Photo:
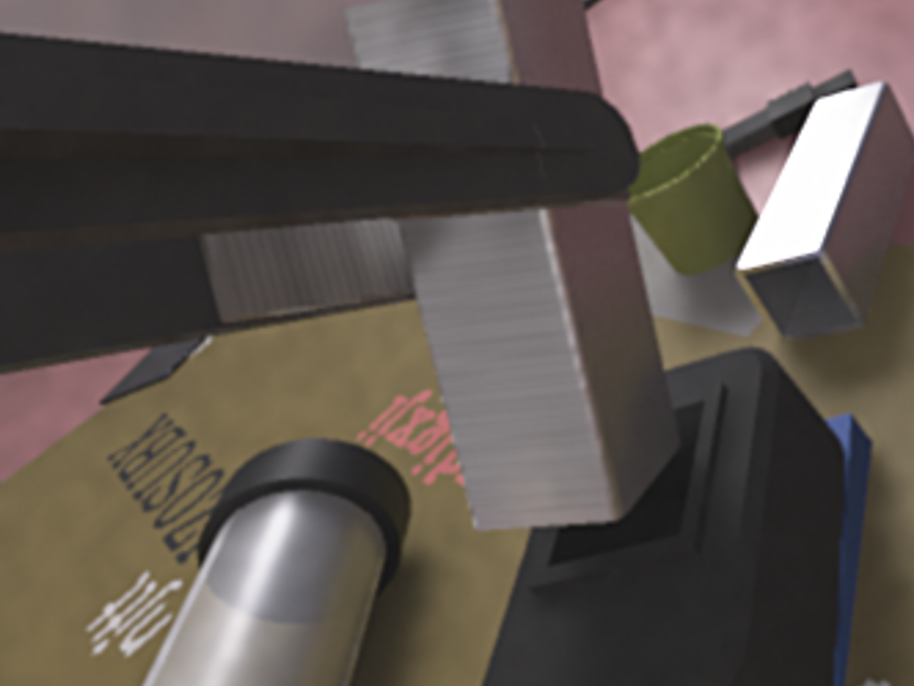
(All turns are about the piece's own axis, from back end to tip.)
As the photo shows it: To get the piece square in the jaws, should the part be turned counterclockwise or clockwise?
Clockwise
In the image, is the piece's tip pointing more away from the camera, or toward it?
Away
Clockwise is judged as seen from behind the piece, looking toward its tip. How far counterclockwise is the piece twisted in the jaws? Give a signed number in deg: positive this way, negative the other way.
+10
